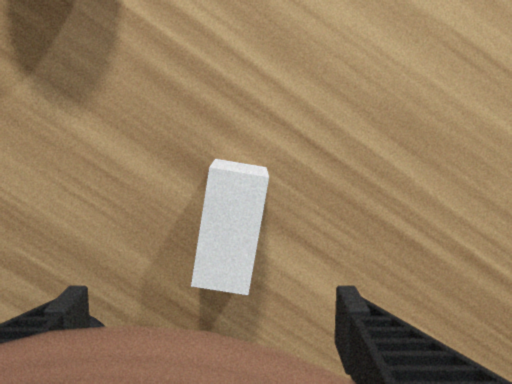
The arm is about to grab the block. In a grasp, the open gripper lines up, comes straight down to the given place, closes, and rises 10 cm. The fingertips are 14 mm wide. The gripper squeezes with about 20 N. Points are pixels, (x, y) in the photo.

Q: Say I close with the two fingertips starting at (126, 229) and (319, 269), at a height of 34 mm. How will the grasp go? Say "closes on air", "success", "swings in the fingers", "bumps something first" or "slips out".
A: closes on air
